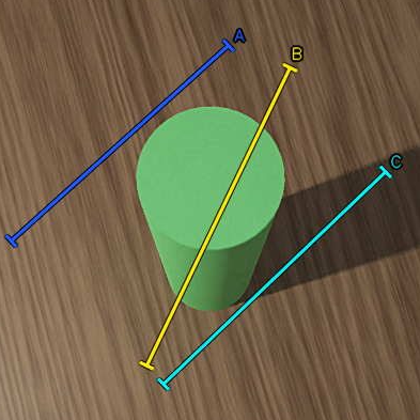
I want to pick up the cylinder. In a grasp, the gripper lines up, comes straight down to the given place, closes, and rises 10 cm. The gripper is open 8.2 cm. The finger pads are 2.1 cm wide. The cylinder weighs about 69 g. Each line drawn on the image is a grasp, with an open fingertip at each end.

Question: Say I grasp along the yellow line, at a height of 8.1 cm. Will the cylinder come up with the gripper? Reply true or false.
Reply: true
